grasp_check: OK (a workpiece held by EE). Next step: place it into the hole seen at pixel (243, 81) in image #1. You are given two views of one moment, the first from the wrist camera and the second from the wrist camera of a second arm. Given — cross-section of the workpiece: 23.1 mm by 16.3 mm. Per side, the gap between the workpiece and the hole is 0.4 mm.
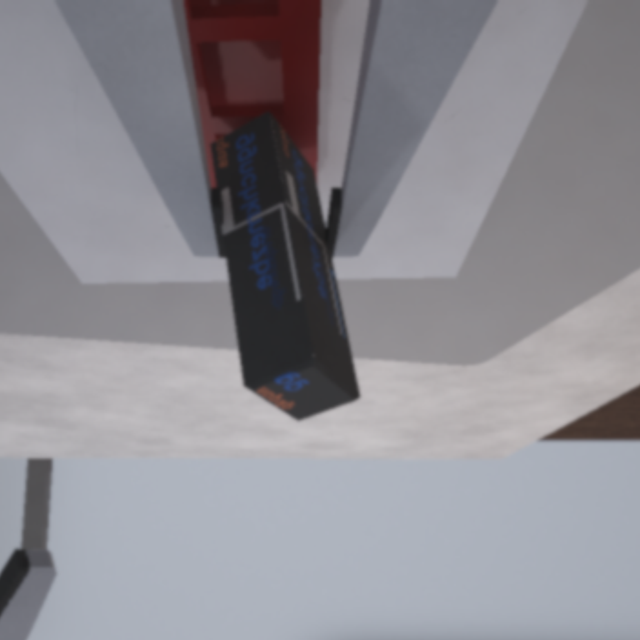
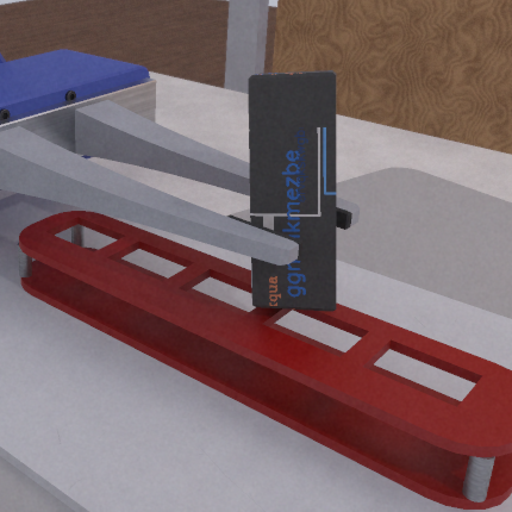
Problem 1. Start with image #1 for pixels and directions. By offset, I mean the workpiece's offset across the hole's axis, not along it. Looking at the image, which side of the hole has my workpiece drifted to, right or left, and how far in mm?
Right, 5 mm
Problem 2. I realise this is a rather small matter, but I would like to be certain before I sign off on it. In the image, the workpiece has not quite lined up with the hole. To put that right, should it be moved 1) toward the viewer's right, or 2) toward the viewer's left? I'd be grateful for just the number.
2
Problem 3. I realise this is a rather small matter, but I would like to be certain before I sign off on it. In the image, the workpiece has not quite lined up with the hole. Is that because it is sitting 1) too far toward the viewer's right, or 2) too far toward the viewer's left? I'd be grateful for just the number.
1
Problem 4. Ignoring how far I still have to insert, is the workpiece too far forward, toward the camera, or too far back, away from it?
It's too far back.
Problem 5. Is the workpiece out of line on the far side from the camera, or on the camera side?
On the far side from the camera, 21 mm.
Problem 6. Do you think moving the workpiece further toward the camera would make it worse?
No
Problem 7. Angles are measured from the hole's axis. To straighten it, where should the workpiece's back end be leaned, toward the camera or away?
It should be leaned away from the camera.
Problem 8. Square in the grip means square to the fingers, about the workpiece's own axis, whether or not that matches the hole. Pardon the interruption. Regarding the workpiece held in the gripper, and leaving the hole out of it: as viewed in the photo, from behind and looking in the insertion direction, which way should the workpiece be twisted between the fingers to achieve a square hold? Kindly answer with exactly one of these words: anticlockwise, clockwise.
clockwise
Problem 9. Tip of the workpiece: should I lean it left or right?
Right.
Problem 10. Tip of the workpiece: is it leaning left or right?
Left.
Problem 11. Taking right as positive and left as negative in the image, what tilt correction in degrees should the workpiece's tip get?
8°
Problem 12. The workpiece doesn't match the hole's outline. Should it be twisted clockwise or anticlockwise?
clockwise
